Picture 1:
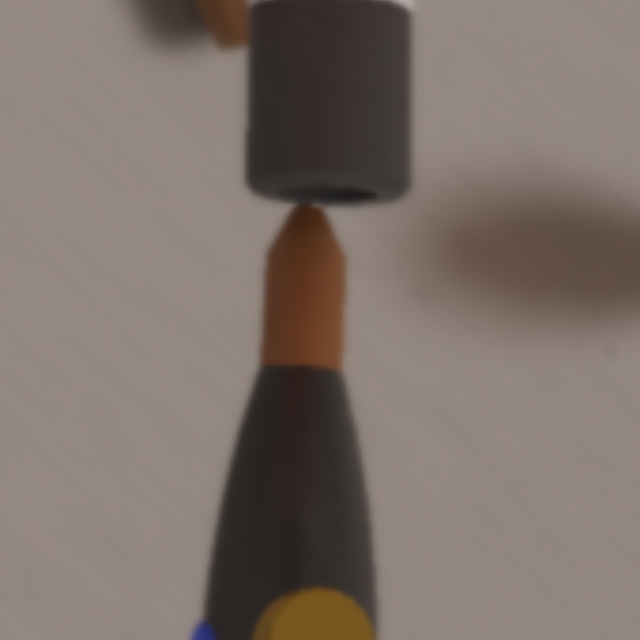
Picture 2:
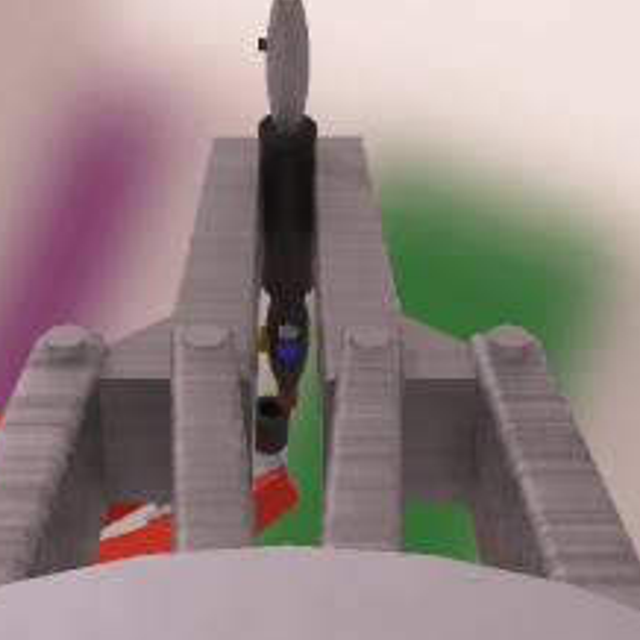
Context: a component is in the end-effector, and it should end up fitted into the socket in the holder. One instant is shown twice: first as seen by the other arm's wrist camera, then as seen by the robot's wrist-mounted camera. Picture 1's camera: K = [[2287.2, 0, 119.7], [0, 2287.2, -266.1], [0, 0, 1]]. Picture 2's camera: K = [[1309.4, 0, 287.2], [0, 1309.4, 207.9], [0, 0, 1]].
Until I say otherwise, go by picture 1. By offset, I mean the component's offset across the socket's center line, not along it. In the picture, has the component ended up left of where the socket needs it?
Yes
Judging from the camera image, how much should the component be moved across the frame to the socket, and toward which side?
0.9 mm toward the right
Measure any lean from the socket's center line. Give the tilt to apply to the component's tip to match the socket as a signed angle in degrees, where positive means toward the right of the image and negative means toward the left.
-2°
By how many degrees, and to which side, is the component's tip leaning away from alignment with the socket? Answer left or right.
2 degrees, right
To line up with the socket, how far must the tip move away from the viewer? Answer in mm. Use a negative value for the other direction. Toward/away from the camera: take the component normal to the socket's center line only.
-3.0
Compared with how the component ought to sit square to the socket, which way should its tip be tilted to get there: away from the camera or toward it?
Toward it
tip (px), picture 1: [308, 209]
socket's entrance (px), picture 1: [328, 195]
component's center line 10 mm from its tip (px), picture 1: [298, 441]
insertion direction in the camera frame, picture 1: [0.04, -0.94, 0.34]
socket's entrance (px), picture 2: [270, 408]
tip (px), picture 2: [287, 408]
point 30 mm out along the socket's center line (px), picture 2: [279, 283]
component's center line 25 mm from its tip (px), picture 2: [287, 311]
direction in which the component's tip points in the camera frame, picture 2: [0.00, 0.75, 0.66]
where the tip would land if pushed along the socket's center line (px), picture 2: [287, 409]
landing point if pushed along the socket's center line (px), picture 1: [308, 204]
